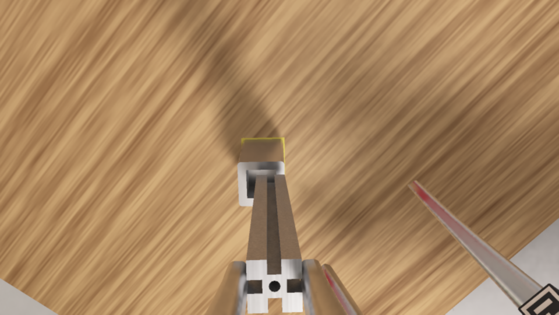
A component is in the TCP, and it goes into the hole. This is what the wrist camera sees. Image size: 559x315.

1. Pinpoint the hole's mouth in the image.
[261, 184]
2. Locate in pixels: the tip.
[270, 188]
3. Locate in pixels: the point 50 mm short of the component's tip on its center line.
[271, 210]
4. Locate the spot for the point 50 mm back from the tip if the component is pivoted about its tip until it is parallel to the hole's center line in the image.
[270, 226]
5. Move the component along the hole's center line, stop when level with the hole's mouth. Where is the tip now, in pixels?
[271, 182]
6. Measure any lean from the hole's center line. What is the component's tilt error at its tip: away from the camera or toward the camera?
The tip is off by 8° away from the camera.
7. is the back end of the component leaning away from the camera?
no
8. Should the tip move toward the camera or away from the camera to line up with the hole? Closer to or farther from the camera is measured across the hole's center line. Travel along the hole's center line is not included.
away
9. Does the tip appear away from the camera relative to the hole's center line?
no
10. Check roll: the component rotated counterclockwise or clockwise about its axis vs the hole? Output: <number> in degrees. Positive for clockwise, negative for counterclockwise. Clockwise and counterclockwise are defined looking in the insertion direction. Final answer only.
0
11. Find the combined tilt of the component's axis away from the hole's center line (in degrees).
9 degrees
